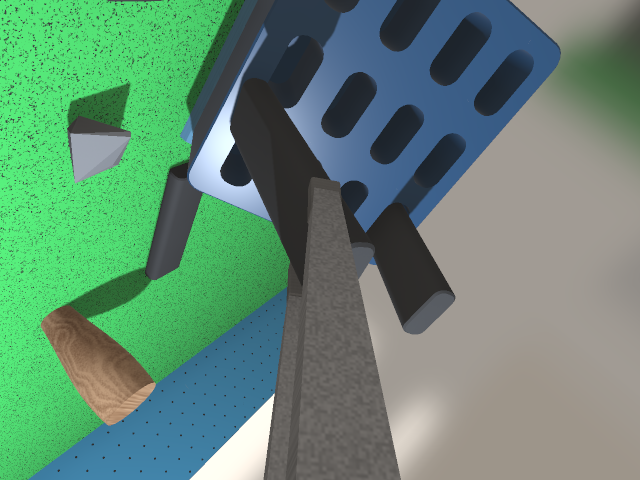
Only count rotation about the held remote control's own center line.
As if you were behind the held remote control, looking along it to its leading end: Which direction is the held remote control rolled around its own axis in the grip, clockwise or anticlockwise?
clockwise

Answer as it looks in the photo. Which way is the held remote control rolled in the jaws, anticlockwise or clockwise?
clockwise
